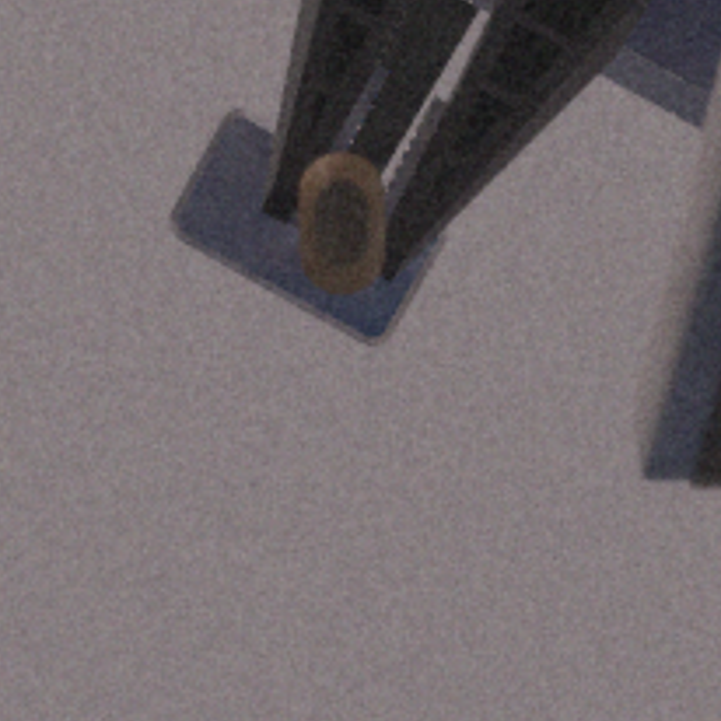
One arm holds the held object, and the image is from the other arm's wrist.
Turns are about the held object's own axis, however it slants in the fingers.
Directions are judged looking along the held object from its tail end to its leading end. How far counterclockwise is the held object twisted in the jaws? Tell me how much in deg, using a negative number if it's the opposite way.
-30
